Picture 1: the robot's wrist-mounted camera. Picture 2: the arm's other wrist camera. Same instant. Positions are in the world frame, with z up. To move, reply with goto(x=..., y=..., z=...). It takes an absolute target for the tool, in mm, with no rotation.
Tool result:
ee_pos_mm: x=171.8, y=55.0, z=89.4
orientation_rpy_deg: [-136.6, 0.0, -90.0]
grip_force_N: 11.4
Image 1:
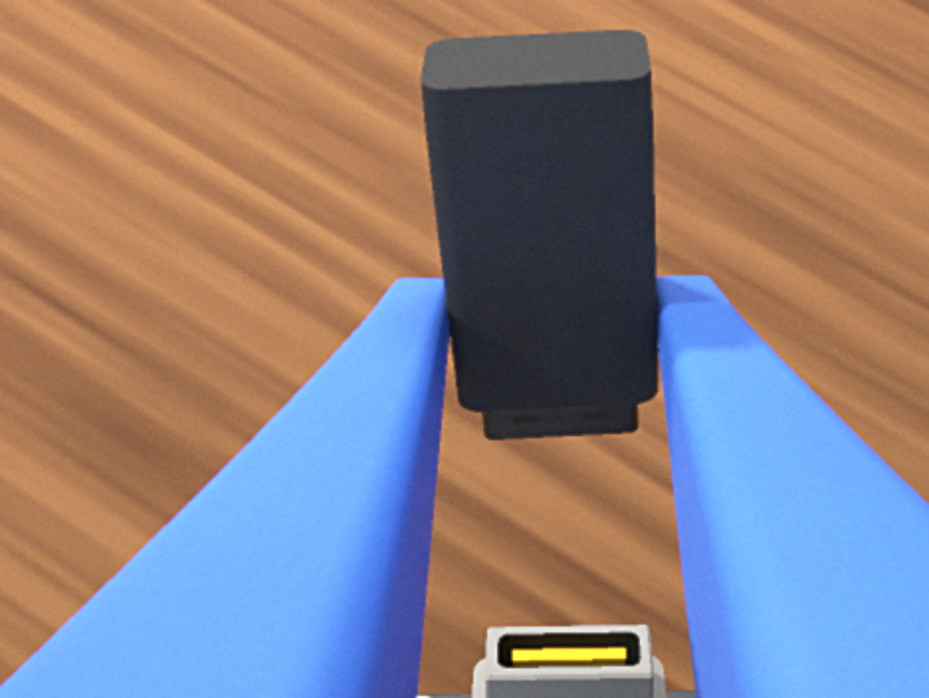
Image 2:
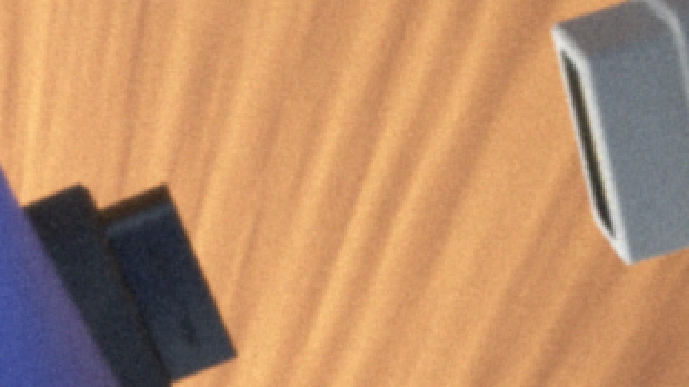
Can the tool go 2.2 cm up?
goto(x=171.8, y=55.0, z=111.4)
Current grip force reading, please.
11.4 N
